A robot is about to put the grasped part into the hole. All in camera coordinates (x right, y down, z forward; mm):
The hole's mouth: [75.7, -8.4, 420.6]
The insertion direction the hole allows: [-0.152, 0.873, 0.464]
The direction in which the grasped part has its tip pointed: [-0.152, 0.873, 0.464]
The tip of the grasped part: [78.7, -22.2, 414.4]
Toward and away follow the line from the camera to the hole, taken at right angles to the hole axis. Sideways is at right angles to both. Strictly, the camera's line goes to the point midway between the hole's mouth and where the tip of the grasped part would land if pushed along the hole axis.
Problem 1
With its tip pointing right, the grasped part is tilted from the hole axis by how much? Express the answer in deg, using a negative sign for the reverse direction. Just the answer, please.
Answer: 0
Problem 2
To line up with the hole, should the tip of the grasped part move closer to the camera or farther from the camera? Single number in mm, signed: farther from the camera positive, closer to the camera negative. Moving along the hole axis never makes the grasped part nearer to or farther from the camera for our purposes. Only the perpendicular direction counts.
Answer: -1.2
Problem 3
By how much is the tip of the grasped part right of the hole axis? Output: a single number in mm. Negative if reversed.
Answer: 0.4
